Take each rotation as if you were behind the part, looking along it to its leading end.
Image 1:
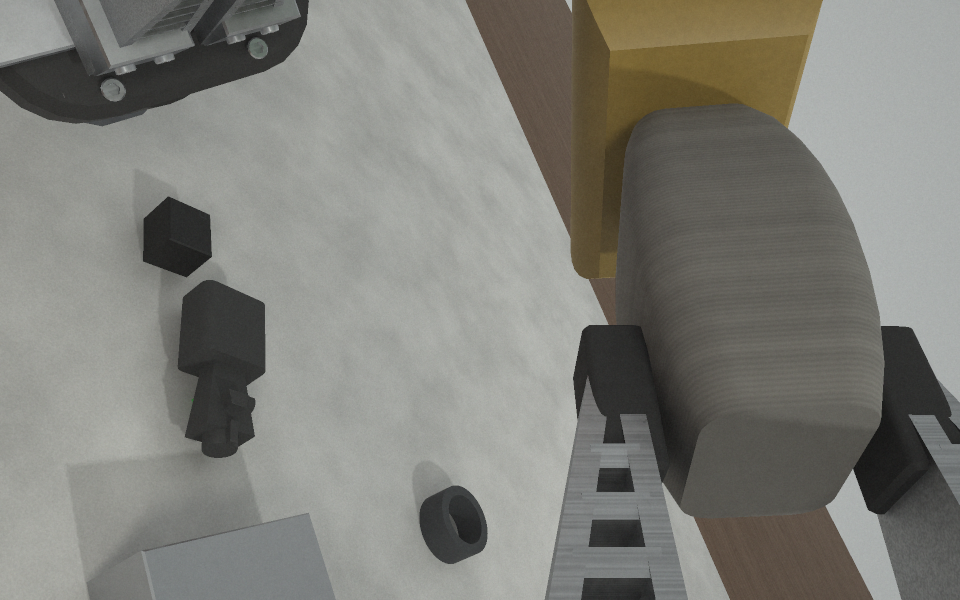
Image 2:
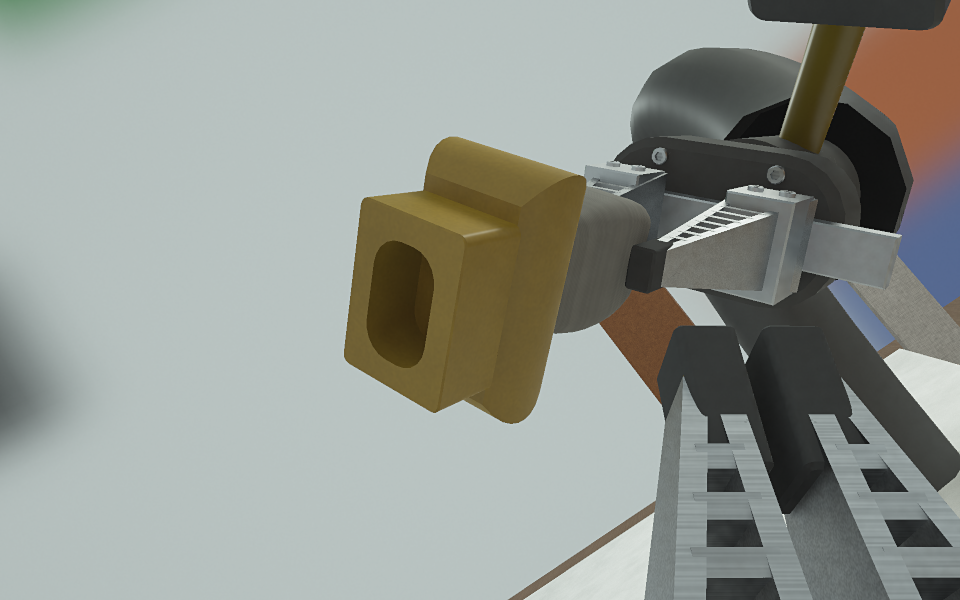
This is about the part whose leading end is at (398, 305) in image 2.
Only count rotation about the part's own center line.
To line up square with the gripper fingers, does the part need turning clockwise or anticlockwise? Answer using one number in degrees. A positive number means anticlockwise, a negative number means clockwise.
-6
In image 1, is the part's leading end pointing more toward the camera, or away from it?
Away
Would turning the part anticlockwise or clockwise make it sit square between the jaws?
Clockwise
